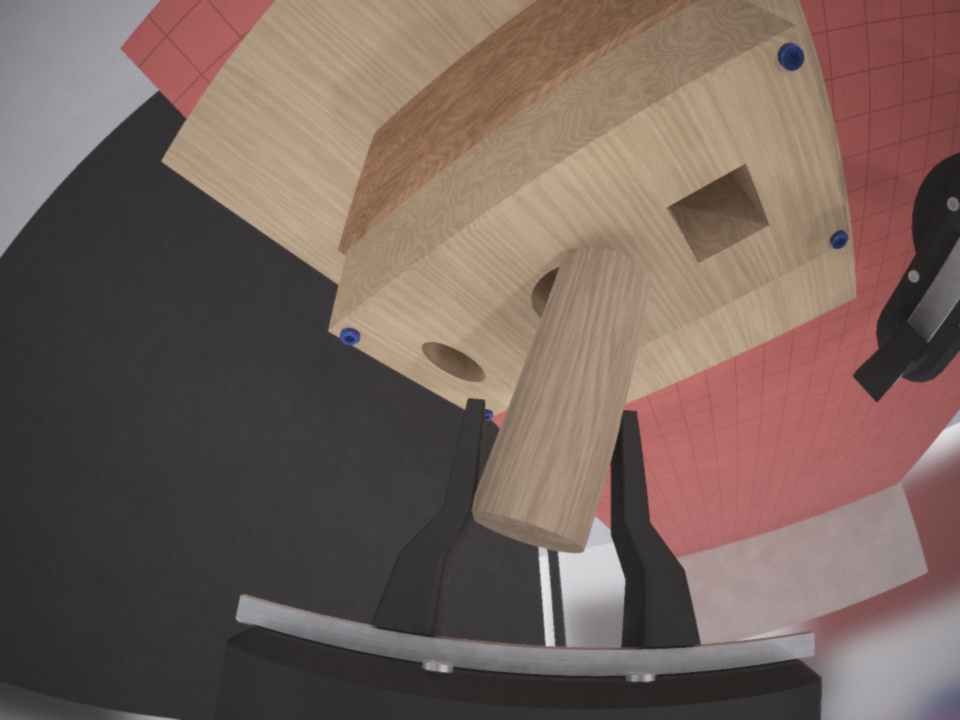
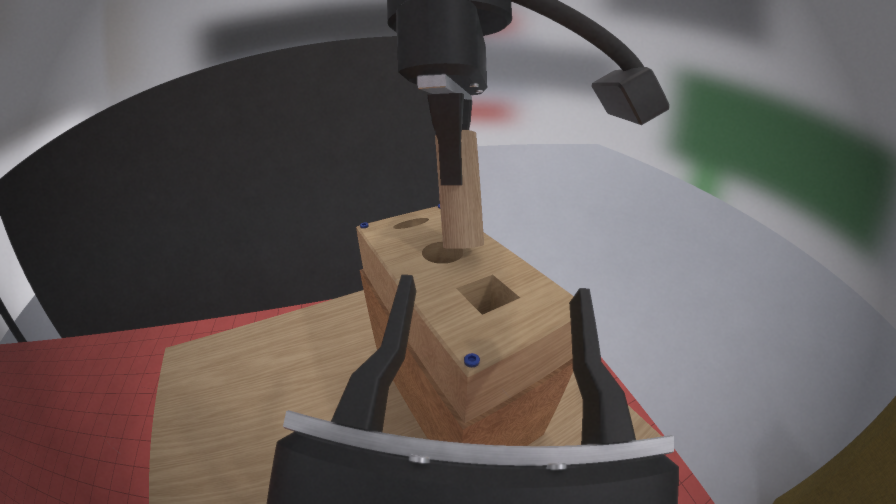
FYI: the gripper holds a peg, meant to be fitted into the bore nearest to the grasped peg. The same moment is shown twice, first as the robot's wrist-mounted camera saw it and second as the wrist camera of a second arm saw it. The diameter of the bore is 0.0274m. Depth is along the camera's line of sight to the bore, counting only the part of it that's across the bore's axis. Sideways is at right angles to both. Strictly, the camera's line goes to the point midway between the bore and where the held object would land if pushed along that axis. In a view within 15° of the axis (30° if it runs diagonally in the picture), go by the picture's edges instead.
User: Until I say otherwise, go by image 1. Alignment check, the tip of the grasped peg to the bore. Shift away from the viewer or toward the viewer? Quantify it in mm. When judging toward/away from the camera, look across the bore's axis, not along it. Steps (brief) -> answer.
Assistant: Image 1: leading end at (603, 282), bore at (575, 296)
Image 2: leading end at (463, 245), bore at (442, 252)
Let g be the gap along the axis, d the offset away from image 1's camera, and s the offset to the right in image 1
s ≈ 8.8 mm
In image 1 it looks -2.0 mm out along the axis: 0.73 g + 0.68 d - 0.03 s = -2.0
In image 2 it looks 12.9 mm across the axis (right is positive): -0.99 d + 0.15 s = 12.9
Solving: g = 8.5 mm, d = -11.7 mm
Answer: 11.7 mm away
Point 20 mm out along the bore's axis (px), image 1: (587, 348)
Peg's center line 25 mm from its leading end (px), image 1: (582, 358)
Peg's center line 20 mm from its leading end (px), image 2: (461, 213)
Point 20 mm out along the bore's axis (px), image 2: (442, 224)
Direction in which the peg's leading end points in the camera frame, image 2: [0.07, 0.99, 0.14]
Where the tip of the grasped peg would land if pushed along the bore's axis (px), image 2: (463, 257)
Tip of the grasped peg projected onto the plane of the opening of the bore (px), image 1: (597, 261)
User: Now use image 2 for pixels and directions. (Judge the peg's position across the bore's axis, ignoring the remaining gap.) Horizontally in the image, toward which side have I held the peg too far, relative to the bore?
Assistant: The right.
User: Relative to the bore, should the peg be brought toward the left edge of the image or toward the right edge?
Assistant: It should be brought toward the left edge.
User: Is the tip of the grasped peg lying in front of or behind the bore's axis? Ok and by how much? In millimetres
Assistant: 6.5 mm in front
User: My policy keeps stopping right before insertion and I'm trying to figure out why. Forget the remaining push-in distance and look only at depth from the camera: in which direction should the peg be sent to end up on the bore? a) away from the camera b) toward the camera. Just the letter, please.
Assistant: a
